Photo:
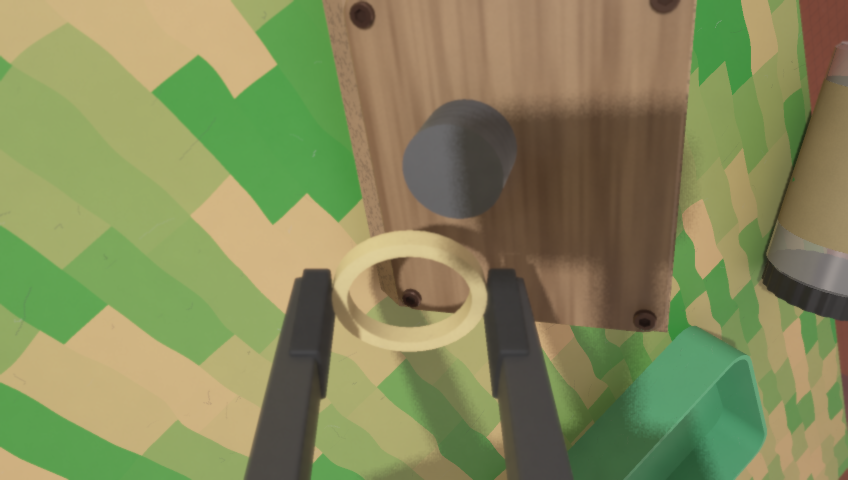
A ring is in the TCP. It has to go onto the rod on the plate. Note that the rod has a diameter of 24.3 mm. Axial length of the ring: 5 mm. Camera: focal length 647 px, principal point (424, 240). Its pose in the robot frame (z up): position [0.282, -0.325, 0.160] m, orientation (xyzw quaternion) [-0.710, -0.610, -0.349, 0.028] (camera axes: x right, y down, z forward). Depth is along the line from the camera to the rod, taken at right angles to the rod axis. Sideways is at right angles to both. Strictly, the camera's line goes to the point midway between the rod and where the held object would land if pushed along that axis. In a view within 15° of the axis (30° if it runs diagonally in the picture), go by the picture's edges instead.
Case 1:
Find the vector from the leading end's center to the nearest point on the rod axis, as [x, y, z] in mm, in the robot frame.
[-20.1, 1.7, 5.4]

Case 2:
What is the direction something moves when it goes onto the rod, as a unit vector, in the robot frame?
[-0.11, 0.76, -0.64]

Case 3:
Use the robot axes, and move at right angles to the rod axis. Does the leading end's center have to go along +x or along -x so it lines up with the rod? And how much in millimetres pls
20.1 mm -x

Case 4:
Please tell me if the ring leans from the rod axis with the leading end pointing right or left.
left

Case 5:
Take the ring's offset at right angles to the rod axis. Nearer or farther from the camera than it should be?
farther
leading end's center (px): (409, 287)
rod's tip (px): (451, 173)
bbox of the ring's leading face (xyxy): [334, 229, 485, 336]
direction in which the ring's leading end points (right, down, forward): [-0.02, -0.66, 0.75]
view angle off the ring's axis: 46°
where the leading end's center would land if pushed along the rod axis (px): (433, 243)
